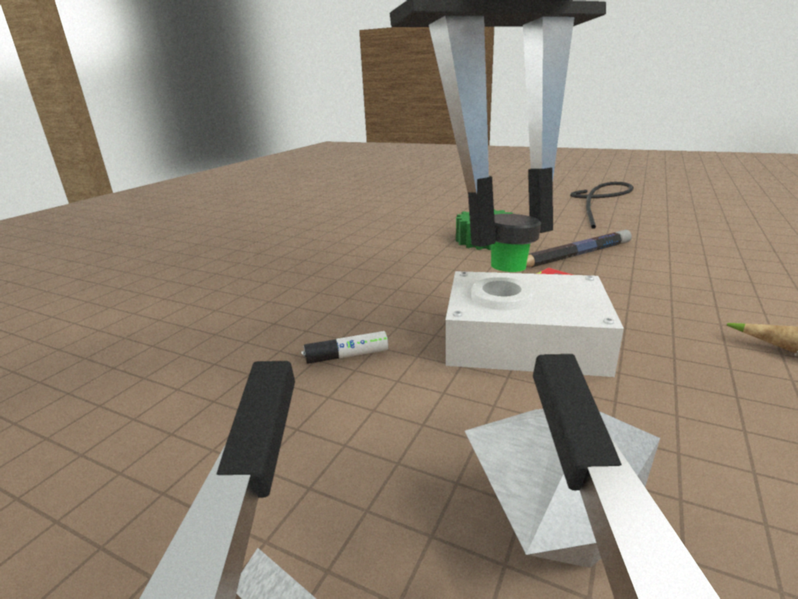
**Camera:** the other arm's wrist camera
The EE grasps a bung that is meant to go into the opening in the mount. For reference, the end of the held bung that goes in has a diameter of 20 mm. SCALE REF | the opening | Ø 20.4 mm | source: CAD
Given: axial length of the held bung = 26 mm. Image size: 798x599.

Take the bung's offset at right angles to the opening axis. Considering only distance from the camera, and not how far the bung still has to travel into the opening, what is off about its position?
It is too far from the camera
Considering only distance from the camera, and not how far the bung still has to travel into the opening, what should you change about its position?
Move it closer to the camera
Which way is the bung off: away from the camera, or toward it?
away
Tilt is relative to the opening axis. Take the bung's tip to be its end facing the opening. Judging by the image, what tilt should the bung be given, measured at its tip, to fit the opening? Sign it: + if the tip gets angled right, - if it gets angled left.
2.3°
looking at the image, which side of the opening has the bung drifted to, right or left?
right
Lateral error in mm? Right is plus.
3 mm
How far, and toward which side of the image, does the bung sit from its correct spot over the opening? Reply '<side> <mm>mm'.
right 3mm
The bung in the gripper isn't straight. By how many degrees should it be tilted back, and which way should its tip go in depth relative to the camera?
3.0°, tip away from the camera
